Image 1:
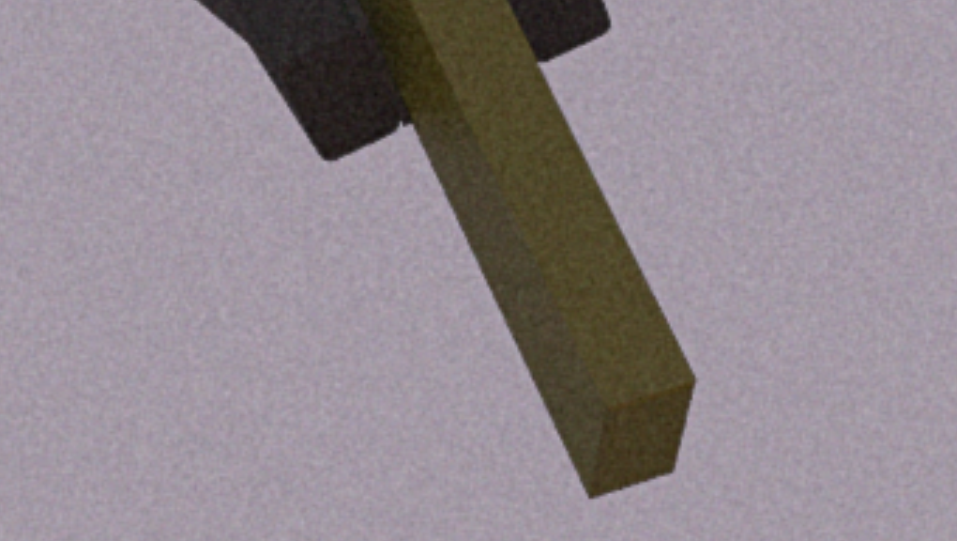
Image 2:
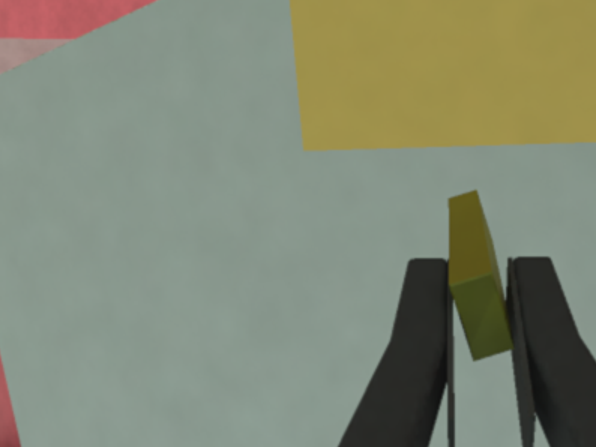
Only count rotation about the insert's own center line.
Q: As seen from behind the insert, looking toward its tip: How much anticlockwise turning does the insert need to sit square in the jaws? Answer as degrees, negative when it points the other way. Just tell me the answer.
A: -17

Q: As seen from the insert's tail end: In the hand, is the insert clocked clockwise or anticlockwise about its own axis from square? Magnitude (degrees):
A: 17° anticlockwise

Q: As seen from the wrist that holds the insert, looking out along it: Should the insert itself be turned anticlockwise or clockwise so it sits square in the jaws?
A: Clockwise

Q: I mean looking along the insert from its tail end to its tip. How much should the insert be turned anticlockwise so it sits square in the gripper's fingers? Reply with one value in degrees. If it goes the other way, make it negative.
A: -17
